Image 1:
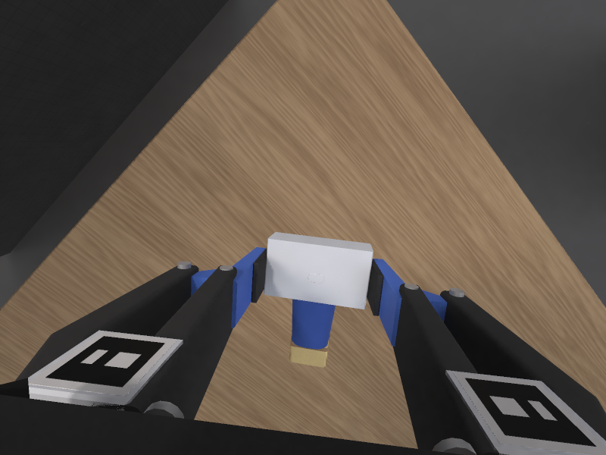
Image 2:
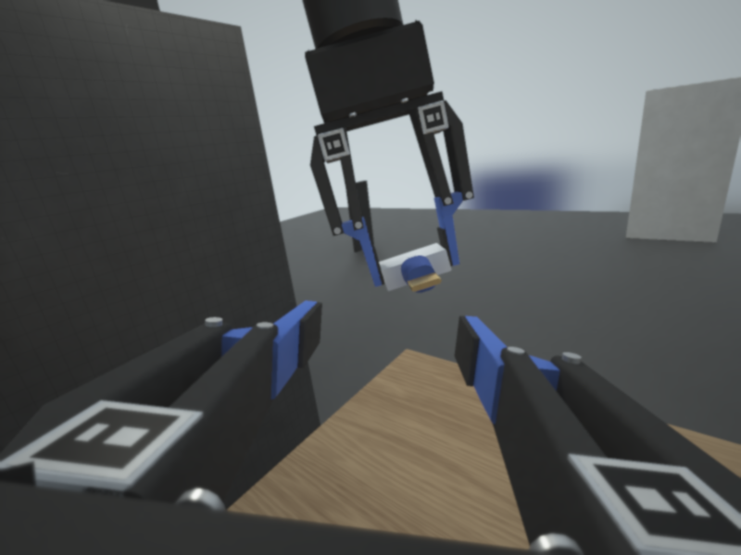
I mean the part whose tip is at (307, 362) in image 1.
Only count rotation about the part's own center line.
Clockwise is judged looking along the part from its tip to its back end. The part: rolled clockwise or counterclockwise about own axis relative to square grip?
Counterclockwise

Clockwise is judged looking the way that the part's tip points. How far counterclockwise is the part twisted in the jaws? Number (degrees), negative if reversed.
-3

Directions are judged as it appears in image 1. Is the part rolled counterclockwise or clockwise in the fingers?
Clockwise

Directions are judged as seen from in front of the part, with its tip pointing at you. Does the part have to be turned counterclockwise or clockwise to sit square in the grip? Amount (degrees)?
Clockwise, 3 degrees
